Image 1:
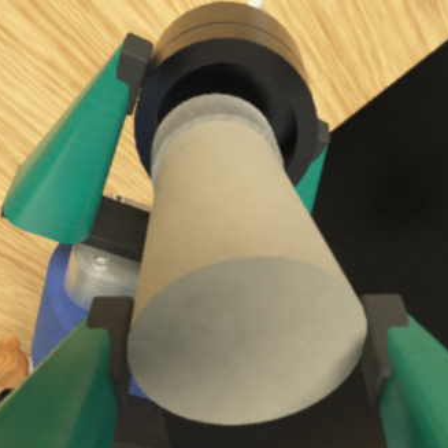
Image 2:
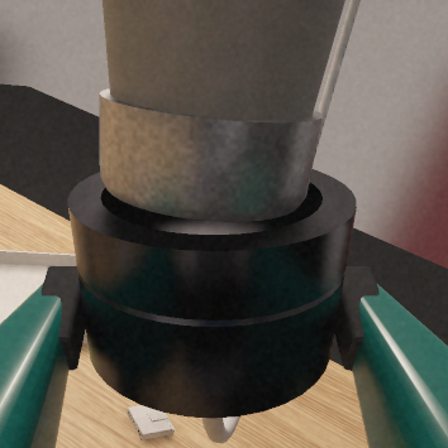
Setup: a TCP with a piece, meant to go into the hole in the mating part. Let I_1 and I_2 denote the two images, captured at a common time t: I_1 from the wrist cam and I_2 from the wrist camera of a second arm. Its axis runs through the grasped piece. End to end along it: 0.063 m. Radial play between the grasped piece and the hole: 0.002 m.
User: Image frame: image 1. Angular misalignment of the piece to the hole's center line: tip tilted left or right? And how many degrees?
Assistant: Left, 5.8°

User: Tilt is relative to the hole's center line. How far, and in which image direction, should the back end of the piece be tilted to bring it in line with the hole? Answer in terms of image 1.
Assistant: 5.8° to the left

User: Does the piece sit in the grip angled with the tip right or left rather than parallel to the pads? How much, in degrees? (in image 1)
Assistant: Left, 5.8°

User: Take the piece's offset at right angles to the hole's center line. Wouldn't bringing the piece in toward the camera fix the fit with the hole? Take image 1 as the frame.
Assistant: Yes

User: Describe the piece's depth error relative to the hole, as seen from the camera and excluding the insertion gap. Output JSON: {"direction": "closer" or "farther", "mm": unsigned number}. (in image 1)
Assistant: {"direction": "farther", "mm": 3.3}
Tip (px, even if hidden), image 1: [214, 155]
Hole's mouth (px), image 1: [226, 138]
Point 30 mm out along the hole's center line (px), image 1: [225, 209]
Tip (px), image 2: [203, 188]
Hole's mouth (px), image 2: [211, 191]
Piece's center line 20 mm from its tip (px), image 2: [219, 28]
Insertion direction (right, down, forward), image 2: [0.00, 0.85, 0.53]
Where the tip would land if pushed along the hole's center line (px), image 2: [203, 200]
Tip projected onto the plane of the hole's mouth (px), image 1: [214, 151]

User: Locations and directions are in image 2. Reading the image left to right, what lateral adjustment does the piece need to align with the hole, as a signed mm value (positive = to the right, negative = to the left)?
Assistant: +1.2 mm

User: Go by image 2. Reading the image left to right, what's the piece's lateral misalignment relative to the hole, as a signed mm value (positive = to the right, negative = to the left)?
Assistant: -1.2 mm

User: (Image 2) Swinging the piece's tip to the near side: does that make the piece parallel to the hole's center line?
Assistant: No
